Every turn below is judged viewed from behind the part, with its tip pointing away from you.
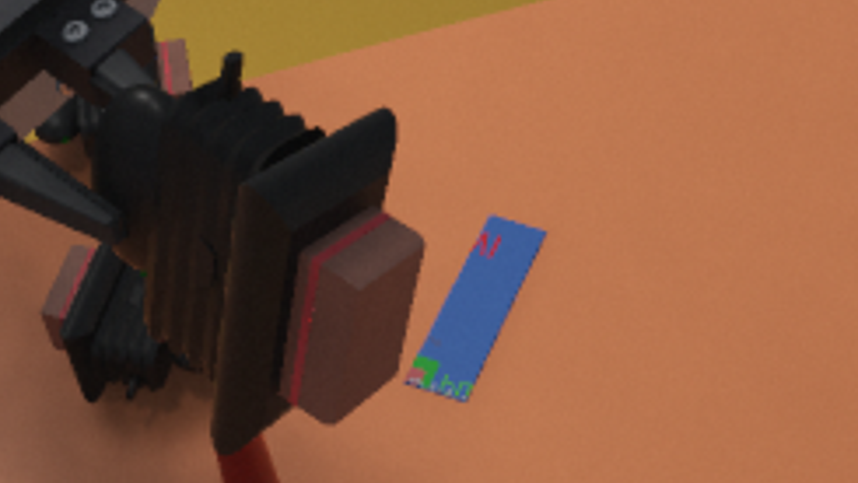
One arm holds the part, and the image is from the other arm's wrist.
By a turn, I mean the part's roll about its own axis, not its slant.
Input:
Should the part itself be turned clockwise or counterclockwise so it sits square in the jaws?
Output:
clockwise
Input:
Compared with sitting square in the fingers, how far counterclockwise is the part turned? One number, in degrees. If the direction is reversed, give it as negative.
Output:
+21
